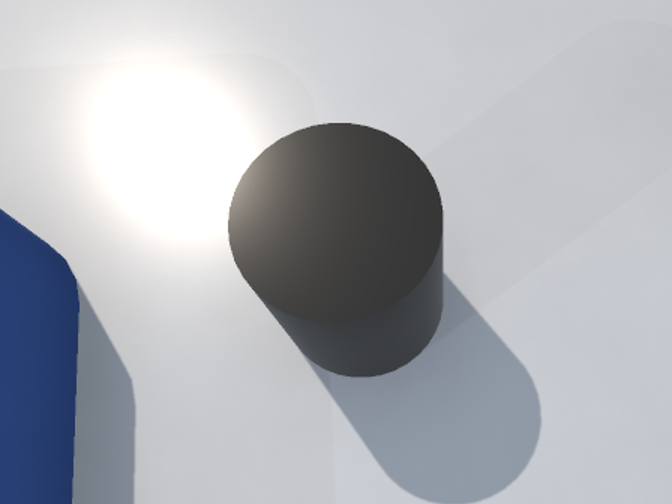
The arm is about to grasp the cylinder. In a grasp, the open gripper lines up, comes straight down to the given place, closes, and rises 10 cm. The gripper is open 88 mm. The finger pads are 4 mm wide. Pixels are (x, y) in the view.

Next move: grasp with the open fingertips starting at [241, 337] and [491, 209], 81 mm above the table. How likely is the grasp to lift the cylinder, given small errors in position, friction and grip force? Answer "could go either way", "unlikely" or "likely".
could go either way
